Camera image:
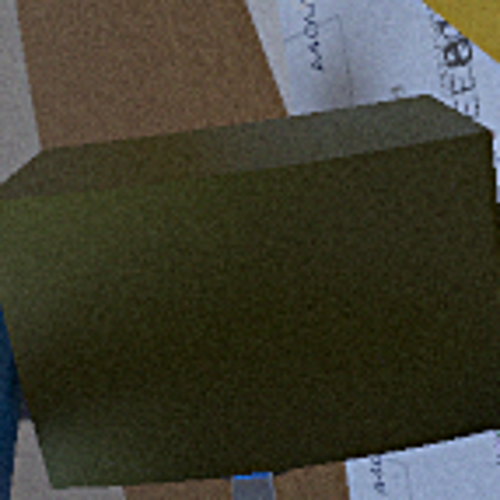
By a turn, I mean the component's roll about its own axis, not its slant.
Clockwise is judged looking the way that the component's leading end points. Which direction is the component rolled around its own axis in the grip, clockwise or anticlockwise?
Anticlockwise
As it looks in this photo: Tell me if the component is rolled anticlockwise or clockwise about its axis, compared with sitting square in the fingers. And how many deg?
Anticlockwise, 7°
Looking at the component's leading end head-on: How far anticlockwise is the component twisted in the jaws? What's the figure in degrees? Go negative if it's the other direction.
-7
